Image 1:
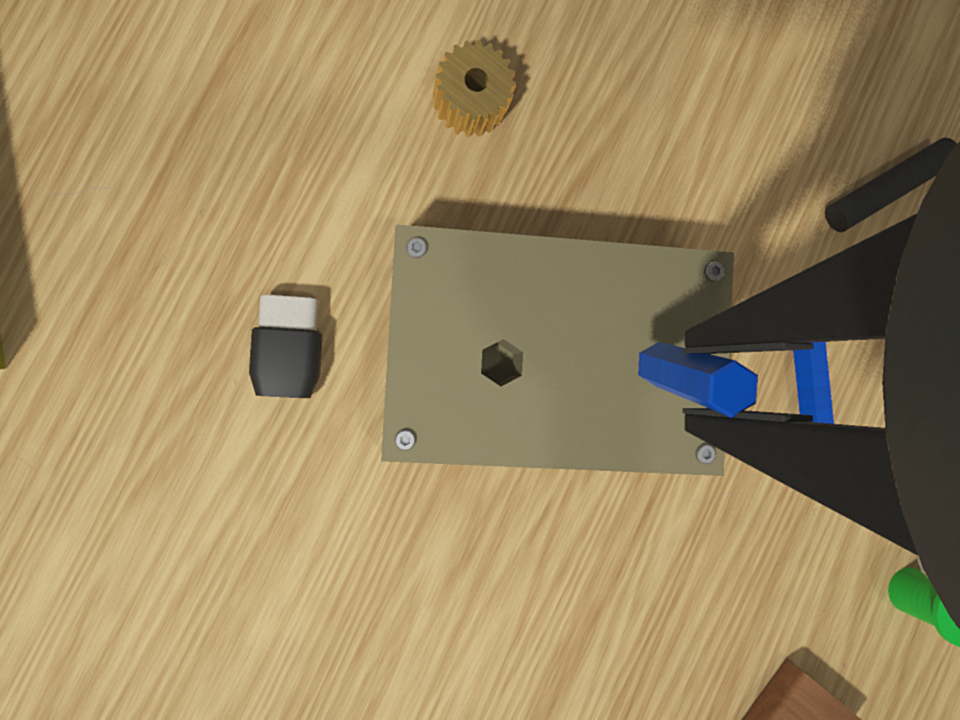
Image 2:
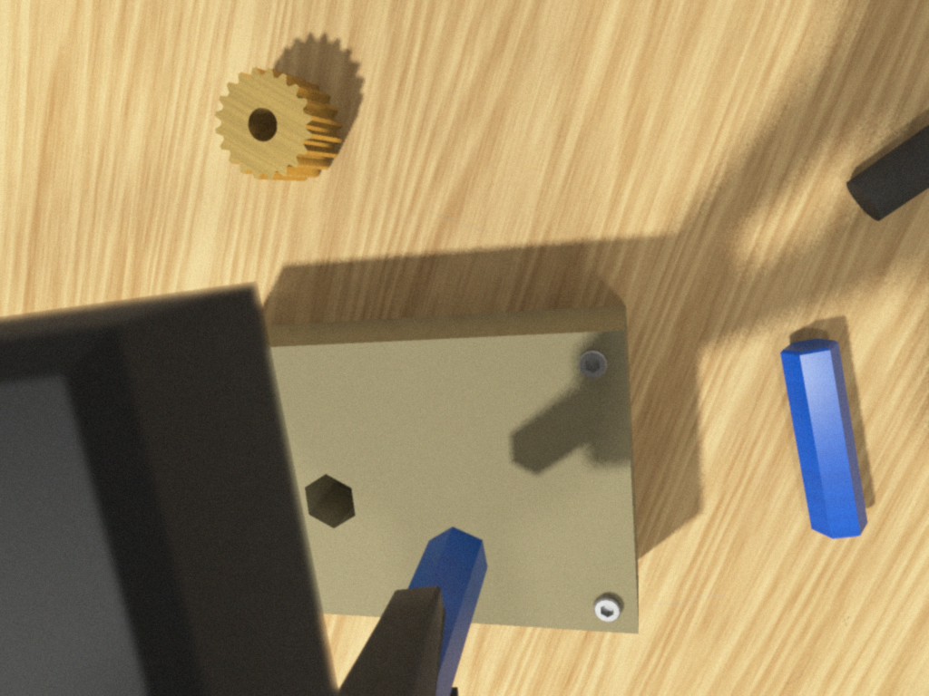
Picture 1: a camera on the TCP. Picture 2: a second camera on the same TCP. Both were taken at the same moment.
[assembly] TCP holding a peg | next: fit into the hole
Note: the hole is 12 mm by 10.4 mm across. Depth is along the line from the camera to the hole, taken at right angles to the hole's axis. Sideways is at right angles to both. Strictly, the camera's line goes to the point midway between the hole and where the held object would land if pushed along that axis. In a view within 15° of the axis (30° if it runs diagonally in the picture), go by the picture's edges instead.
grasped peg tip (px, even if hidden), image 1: (656, 364)
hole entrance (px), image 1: (502, 362)
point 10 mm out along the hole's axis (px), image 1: (508, 362)
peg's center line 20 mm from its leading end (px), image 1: (692, 375)
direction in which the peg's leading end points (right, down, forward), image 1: [-0.12, -0.11, 0.99]
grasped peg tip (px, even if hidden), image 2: (459, 551)
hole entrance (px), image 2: (329, 501)
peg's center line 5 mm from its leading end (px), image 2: (451, 571)
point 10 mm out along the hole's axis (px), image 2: (307, 524)
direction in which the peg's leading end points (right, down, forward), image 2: [0.22, -0.35, 0.91]
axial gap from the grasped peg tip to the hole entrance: 20 mm
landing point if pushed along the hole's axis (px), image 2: (485, 498)
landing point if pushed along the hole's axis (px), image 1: (628, 365)
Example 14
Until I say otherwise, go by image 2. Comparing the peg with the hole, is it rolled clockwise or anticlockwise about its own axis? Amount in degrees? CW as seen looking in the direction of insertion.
anticlockwise, 3°
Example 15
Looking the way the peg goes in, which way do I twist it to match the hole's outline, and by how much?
Clockwise, 3°
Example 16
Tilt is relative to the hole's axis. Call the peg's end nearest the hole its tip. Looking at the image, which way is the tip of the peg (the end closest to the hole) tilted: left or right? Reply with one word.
left
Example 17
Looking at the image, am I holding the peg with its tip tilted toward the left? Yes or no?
Yes
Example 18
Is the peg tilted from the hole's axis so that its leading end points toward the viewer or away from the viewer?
toward
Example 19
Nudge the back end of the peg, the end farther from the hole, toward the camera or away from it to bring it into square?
Toward the camera
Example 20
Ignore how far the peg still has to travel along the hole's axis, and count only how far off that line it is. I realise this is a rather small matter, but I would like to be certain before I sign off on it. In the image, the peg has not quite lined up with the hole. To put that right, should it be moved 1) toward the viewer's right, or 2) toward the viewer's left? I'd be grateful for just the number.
2
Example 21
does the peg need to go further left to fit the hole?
yes
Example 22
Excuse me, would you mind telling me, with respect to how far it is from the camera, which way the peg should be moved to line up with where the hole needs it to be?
Farther from the camera
